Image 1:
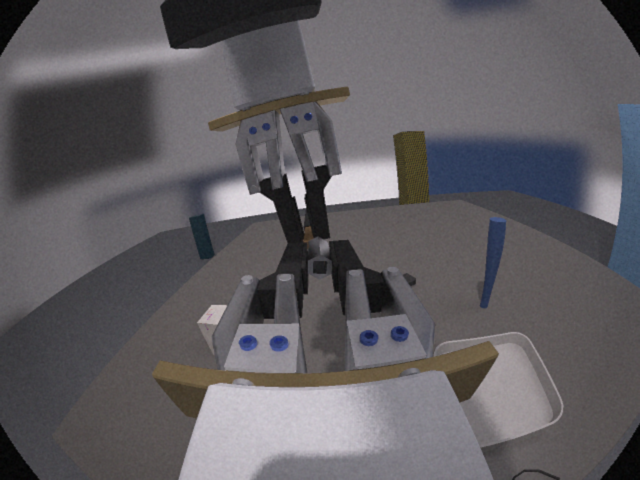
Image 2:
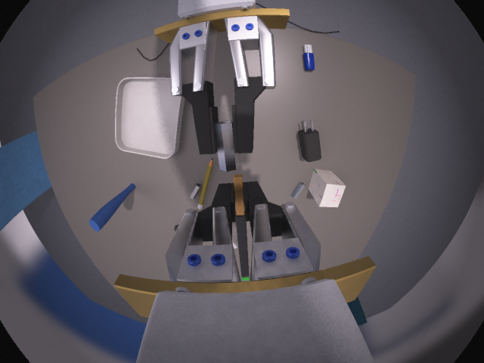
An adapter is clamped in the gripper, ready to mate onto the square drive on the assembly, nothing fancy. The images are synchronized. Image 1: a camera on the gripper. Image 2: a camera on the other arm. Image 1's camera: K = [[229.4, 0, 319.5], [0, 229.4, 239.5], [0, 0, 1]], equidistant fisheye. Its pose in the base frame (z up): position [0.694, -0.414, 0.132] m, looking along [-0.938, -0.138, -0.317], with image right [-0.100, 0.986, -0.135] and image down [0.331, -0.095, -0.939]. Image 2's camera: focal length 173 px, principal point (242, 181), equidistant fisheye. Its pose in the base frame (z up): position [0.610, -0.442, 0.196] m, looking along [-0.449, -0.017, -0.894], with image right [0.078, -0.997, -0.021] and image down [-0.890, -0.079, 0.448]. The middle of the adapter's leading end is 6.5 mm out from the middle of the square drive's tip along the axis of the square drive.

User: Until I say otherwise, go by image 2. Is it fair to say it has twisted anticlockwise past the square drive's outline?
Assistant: No

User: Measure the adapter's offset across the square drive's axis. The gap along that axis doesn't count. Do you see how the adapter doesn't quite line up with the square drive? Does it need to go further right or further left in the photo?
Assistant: It needs to go further right.

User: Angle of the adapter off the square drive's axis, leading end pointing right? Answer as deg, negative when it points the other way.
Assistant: 1.1

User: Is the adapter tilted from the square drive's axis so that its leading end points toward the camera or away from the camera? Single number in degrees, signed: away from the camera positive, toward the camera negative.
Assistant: 2.3

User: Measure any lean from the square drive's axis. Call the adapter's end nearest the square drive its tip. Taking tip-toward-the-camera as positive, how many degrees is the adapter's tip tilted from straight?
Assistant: -2.3 degrees

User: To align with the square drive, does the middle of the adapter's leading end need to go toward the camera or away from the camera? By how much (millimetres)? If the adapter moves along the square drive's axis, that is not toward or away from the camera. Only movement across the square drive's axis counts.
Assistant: 0 mm
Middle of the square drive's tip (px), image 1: (309, 245)
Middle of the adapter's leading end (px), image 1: (317, 246)
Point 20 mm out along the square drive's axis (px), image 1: (308, 257)
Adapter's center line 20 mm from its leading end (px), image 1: (319, 258)
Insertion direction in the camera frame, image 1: [-0.03, -0.33, 0.94]
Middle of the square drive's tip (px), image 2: (237, 175)
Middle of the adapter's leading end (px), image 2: (229, 168)
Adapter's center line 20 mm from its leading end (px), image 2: (226, 140)
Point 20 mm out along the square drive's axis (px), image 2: (235, 148)
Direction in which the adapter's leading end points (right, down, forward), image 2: [0.07, 0.88, 0.47]
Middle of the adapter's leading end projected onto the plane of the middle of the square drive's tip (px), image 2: (230, 176)
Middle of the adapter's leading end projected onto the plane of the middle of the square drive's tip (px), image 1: (317, 243)

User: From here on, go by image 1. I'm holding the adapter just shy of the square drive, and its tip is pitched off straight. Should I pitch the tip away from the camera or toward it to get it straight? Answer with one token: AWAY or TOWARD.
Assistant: TOWARD

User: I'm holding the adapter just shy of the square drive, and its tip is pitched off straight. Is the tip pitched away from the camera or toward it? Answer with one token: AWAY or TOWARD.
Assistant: AWAY
